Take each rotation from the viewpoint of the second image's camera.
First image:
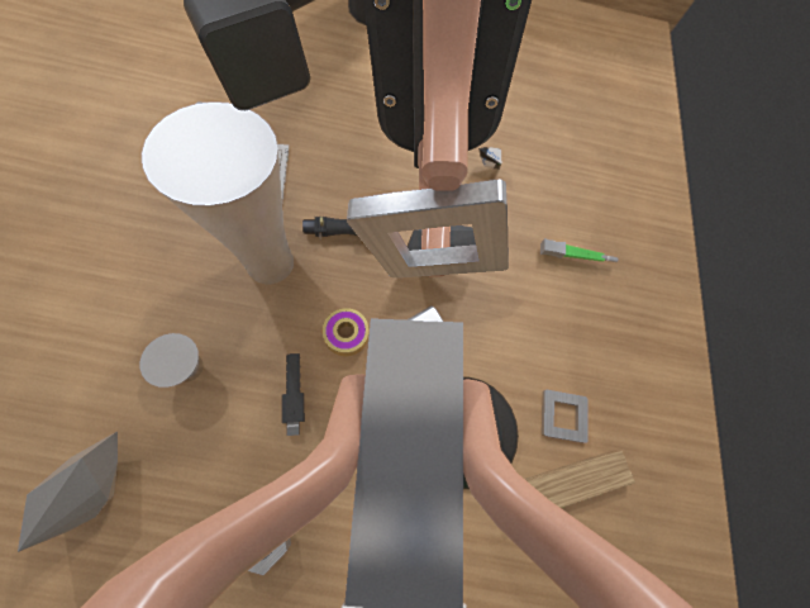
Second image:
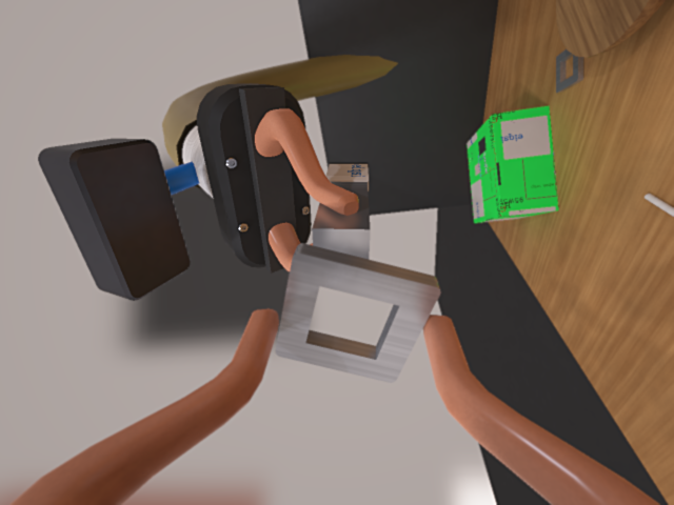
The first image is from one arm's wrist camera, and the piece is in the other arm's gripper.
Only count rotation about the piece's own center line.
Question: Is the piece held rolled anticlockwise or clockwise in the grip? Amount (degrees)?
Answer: 13.5° clockwise

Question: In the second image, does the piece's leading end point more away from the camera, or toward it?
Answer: Away

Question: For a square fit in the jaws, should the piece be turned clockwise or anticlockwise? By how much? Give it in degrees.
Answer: 13.5° anticlockwise
